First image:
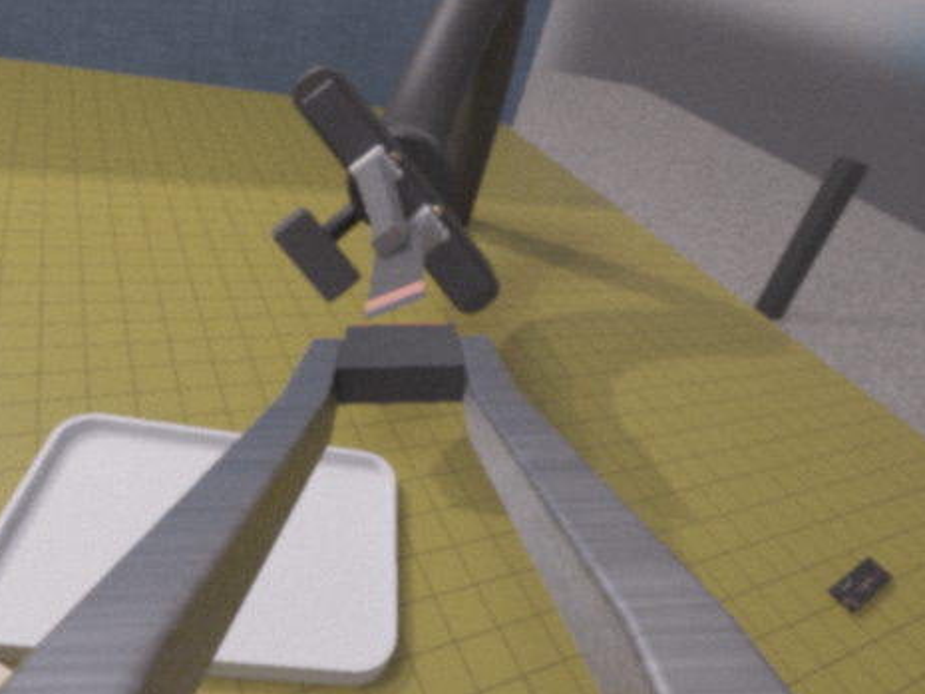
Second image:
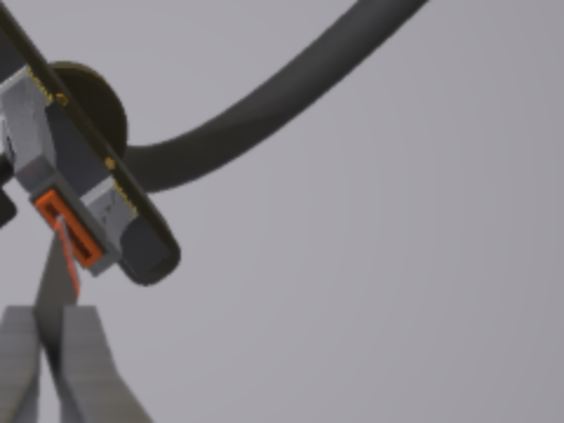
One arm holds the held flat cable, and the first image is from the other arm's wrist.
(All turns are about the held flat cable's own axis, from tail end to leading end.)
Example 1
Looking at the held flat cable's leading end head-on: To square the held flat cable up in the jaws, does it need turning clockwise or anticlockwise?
anticlockwise

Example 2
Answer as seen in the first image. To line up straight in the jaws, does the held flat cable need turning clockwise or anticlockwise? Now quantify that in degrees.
anticlockwise, 15 degrees

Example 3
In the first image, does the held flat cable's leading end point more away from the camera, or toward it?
toward
